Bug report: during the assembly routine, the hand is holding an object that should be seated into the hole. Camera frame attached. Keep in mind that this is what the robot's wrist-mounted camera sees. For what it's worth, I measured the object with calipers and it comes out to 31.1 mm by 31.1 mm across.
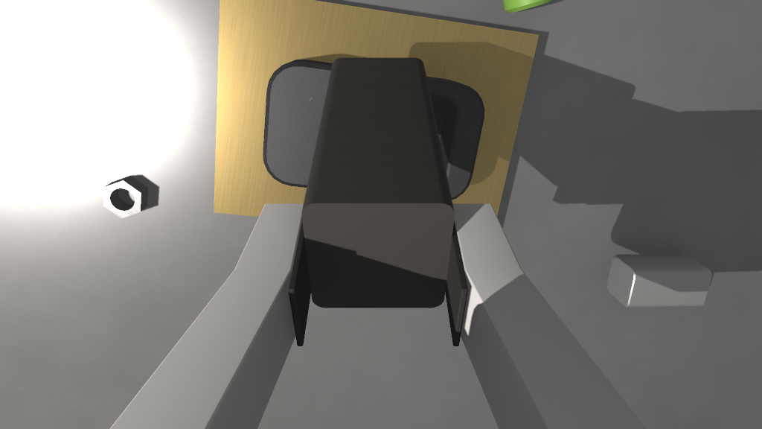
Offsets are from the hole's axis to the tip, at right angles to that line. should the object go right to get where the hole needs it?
yes
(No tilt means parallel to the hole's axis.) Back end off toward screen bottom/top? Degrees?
Toward screen bottom, 18°
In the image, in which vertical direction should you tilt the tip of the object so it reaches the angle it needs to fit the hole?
Down
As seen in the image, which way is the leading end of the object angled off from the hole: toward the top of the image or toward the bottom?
top
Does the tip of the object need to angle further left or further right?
Further left
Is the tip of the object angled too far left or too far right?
Too far right
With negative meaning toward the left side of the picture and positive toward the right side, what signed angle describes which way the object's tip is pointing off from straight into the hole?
+4°
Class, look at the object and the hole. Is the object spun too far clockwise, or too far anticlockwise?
anticlockwise
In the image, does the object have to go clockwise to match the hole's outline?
Yes.
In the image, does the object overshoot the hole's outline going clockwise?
No.
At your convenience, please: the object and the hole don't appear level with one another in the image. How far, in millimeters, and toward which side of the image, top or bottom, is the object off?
Toward the top, 17.1 mm
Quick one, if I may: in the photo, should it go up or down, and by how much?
Down, 17.1 mm
